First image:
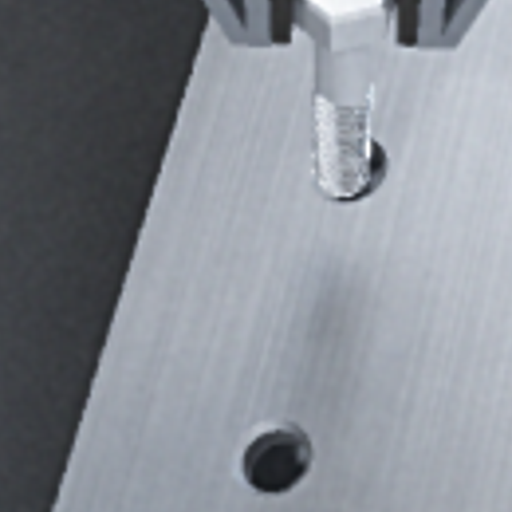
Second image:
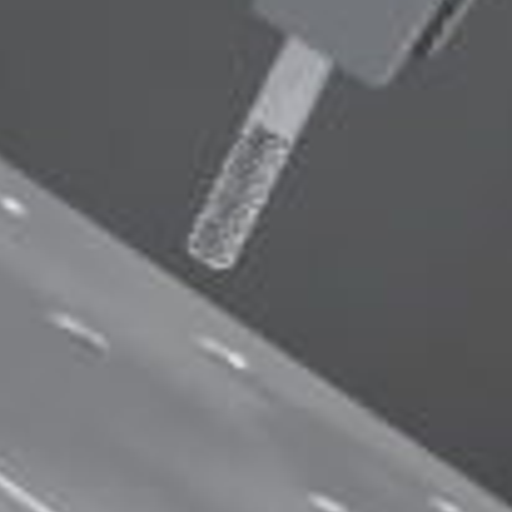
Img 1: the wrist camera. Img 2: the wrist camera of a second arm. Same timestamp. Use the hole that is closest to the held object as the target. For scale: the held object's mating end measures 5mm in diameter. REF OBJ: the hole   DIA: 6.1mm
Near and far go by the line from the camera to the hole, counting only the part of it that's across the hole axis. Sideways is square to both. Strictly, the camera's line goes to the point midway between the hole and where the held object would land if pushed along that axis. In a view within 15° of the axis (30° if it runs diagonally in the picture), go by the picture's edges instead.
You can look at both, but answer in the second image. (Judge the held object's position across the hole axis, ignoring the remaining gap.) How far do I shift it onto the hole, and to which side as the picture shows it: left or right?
5.7 mm to the right

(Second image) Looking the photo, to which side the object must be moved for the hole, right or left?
Right

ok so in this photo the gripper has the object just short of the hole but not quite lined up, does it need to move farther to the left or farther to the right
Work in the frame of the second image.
farther to the right

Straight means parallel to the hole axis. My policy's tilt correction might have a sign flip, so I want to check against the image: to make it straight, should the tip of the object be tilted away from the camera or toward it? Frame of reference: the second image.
The tip should be tilted toward the camera.

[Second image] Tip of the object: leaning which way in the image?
Right
